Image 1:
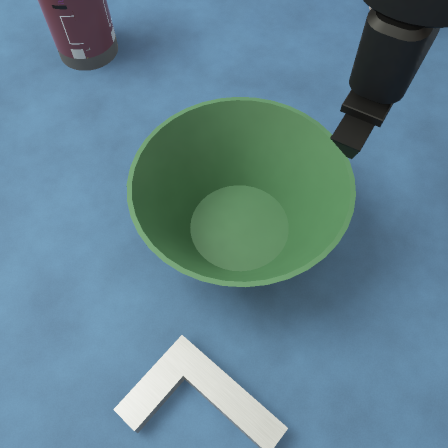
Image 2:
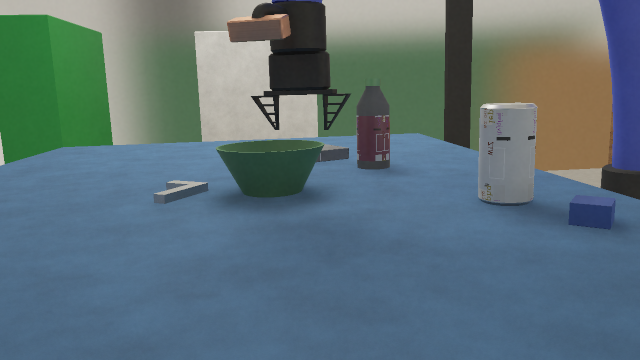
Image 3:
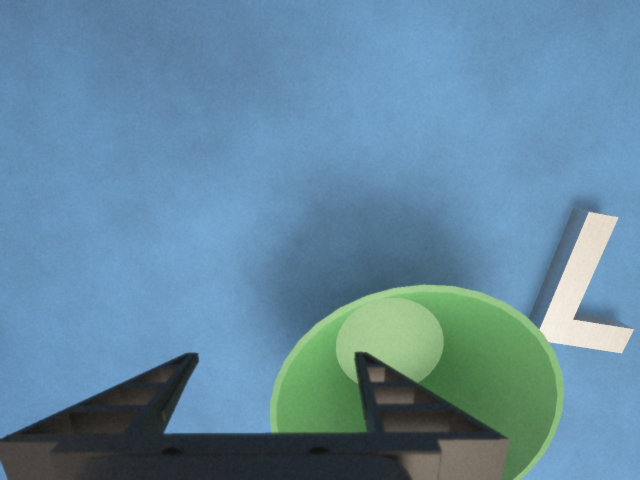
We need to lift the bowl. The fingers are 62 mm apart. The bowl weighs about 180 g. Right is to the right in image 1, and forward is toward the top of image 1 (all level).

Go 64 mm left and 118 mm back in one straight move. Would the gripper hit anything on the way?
No
